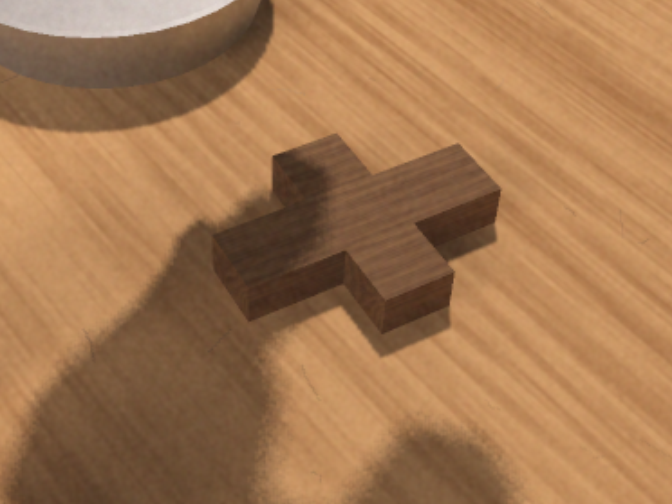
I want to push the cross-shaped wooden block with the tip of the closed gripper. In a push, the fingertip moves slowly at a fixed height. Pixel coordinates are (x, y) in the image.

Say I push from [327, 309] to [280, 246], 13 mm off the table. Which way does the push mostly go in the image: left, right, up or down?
up

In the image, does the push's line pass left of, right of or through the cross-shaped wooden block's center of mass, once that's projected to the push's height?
Left of it

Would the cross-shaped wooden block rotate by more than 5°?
Yes
